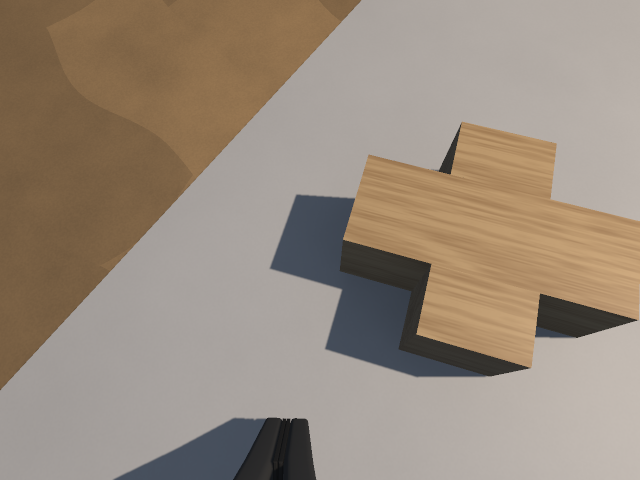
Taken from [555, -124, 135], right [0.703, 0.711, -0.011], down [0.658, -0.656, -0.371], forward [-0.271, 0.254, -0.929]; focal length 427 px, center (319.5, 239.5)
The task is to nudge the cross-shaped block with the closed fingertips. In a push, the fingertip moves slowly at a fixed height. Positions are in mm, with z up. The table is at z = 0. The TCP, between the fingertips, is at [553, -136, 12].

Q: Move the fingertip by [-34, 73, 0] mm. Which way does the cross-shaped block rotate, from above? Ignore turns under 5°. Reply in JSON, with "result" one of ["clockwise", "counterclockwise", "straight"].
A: {"result": "clockwise"}

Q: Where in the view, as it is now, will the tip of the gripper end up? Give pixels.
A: [376, 185]

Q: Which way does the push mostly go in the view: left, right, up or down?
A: up

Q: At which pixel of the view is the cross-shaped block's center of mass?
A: [475, 248]
